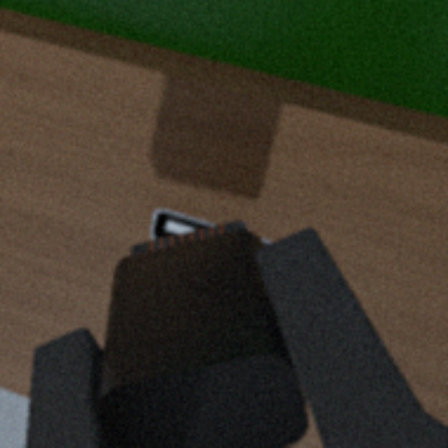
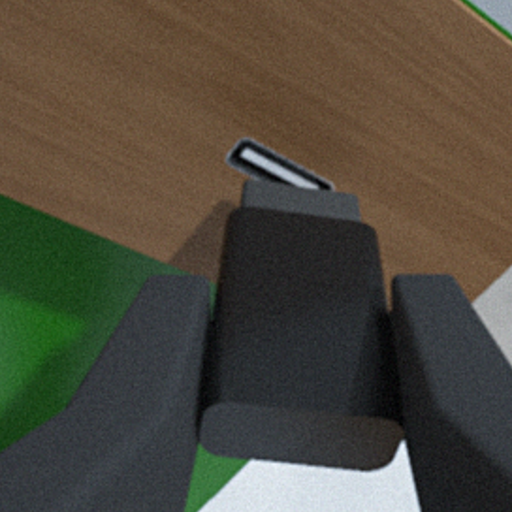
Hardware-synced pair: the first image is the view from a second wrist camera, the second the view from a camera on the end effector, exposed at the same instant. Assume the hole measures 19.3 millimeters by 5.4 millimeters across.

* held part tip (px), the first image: [190, 246]
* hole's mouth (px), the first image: [212, 241]
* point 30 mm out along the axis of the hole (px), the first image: [190, 354]
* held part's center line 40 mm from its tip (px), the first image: [200, 396]
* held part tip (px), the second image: [299, 197]
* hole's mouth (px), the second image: [281, 174]
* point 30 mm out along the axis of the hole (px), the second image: [316, 304]
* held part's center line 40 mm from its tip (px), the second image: [301, 411]
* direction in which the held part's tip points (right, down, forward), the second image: [0.00, -0.54, 0.84]
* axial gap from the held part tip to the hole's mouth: 4.1 mm
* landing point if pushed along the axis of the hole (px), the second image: [295, 183]
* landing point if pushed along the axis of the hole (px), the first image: [193, 234]
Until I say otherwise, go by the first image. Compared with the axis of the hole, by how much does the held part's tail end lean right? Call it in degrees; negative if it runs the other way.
7
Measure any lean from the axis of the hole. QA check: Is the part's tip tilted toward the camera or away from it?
The tip is tilted 7° away from the camera.
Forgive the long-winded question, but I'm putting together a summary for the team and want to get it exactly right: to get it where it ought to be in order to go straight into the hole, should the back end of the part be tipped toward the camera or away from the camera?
Away
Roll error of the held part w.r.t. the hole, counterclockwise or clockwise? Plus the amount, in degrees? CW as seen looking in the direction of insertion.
counterclockwise, 27°
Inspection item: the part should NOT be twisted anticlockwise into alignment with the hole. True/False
True
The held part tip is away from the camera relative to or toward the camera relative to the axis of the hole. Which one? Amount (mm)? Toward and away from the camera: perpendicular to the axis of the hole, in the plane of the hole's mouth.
toward, 0.2 mm
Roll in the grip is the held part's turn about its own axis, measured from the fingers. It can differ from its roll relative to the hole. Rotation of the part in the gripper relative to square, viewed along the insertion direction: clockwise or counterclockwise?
Clockwise
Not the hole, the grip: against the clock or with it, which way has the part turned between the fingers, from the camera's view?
with
